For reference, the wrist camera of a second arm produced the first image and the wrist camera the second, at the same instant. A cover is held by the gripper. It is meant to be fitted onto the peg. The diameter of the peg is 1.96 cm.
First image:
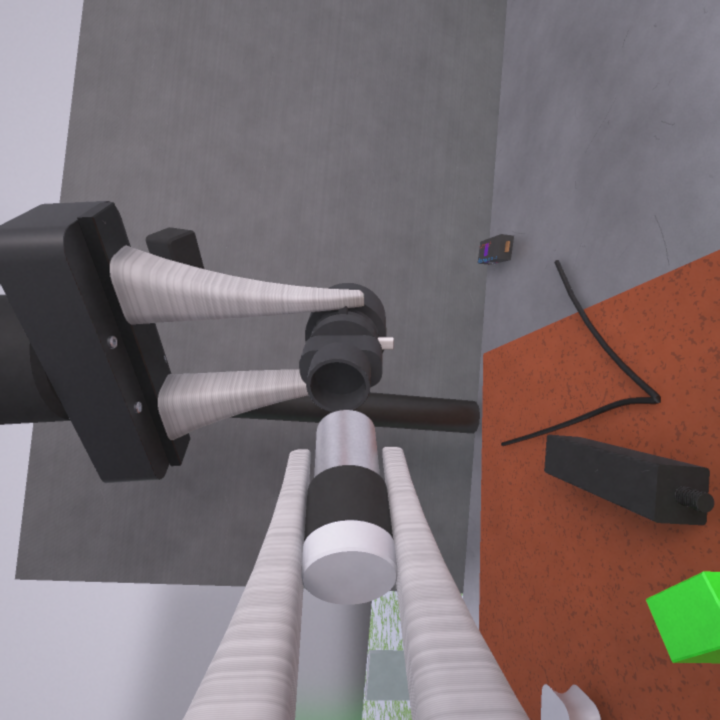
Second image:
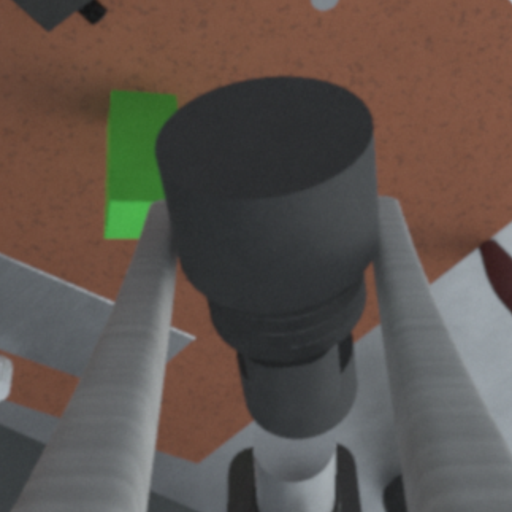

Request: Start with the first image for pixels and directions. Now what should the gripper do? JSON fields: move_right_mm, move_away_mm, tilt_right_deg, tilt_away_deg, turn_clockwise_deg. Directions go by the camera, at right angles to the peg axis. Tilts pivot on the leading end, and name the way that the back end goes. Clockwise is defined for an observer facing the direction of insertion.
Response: {"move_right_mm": 2.6, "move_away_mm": 1.6, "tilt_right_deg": -5, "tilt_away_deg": -5, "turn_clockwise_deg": 0}
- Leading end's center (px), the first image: (338, 386)
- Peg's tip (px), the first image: (345, 432)
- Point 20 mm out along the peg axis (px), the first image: (345, 396)
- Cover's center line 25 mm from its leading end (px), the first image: (342, 356)
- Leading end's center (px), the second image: (300, 386)
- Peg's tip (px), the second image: (294, 439)
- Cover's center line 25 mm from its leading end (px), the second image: (288, 302)
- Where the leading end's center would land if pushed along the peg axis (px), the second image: (301, 449)
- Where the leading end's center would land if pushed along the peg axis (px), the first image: (338, 429)
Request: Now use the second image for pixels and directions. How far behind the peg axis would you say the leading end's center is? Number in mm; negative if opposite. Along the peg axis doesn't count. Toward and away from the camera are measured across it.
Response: -2.5
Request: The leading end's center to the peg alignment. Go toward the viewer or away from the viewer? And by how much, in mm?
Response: 2.5 mm away
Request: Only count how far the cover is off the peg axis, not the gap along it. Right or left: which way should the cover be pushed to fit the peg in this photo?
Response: It should be pushed to the left.
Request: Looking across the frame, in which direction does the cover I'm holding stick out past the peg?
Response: To the right.
